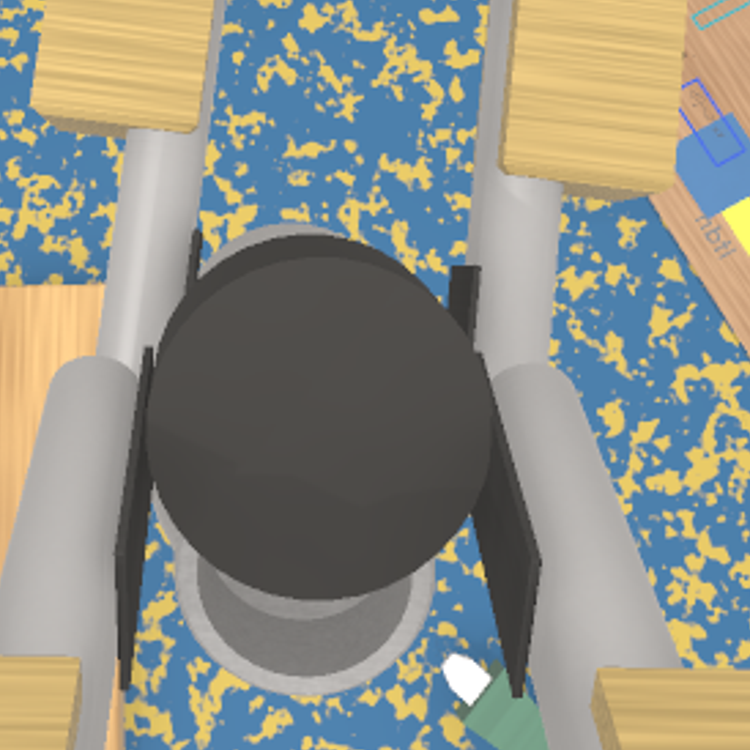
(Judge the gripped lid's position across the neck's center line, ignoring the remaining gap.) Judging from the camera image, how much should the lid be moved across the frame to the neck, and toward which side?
1.8 mm toward the left
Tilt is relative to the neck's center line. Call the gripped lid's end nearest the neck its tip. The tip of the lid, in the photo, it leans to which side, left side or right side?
left
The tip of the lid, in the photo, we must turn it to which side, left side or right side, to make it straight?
right
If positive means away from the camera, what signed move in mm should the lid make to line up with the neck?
+20.5 mm
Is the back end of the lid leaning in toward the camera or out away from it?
toward
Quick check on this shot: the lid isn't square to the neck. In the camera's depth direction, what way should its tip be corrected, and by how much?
Toward the camera, 2°
